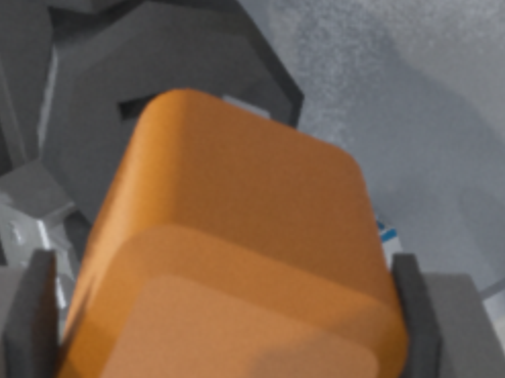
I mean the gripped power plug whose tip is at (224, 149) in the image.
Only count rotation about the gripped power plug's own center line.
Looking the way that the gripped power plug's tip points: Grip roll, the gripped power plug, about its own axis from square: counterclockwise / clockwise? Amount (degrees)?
clockwise, 22.4°

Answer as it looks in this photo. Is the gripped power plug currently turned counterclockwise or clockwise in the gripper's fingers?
clockwise
